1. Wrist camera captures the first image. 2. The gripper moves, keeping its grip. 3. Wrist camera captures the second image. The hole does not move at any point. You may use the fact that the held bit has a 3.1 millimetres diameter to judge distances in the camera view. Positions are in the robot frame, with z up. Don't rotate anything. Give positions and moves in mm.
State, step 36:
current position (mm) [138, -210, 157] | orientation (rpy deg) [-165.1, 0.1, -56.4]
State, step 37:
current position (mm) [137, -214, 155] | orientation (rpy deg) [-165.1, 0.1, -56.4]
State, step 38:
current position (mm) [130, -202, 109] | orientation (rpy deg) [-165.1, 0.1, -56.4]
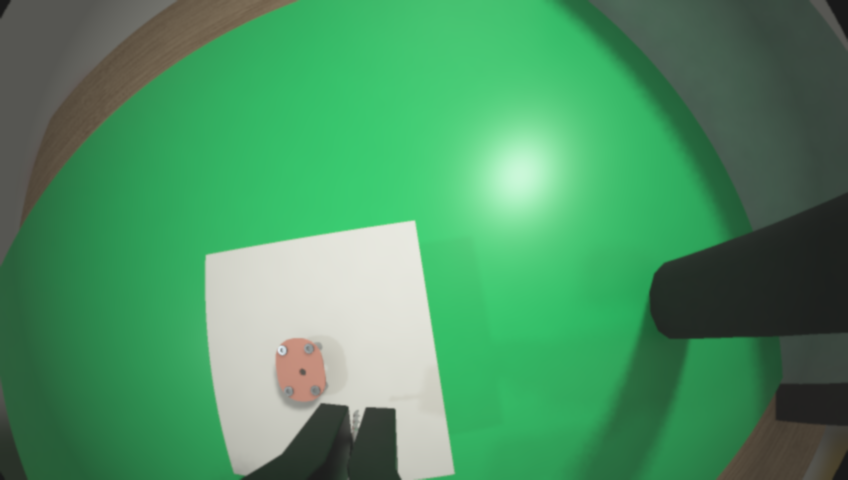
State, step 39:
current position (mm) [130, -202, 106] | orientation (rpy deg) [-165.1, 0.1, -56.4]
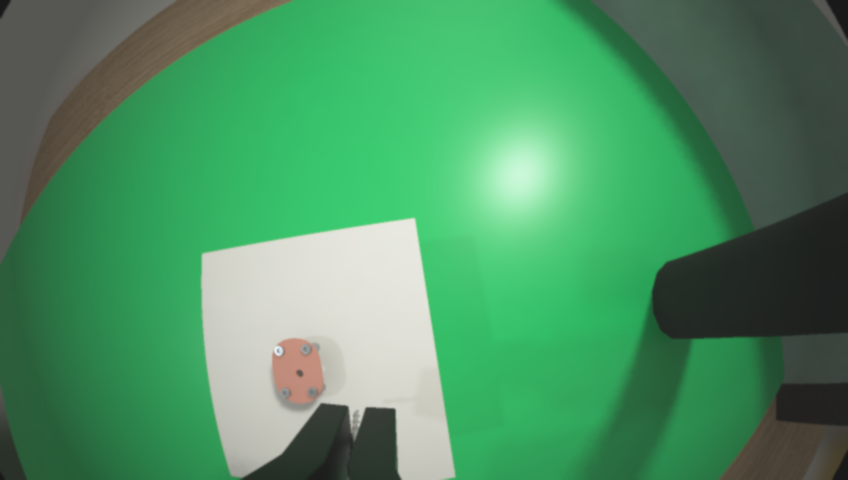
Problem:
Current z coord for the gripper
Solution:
106 mm
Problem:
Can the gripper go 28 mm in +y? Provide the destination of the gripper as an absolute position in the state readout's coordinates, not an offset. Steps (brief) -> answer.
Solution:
Now at [130, -202, 106]
Move by [0, 28, 0]
x: 130 + 0 = 130
y: -202 + 28 = -174
z: 106 + 0 = 106
So: [130, -174, 106]
